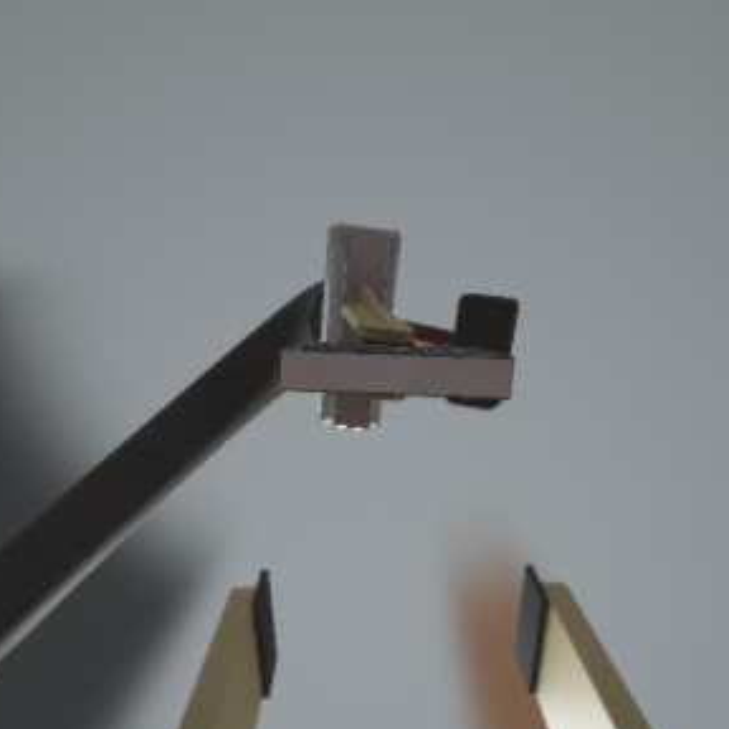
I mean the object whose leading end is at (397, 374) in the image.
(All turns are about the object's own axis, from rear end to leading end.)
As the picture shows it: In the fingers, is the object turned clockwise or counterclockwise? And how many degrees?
4° counterclockwise
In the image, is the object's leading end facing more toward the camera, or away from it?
Toward
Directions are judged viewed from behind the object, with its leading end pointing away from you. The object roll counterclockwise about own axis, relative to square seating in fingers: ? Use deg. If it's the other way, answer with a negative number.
-4
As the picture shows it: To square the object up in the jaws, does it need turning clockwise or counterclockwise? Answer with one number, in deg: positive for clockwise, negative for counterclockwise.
4
